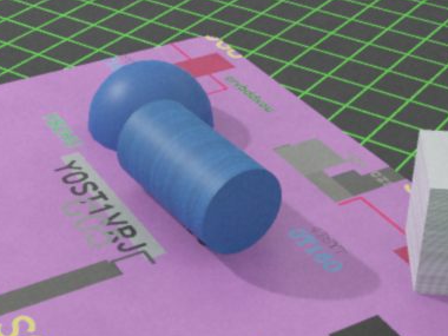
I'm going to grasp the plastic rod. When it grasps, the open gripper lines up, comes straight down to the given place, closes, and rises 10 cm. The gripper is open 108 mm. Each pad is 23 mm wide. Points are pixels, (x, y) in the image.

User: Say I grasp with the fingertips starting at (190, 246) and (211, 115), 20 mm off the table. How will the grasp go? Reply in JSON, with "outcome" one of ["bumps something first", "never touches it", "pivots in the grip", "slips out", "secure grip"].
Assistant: {"outcome": "secure grip"}
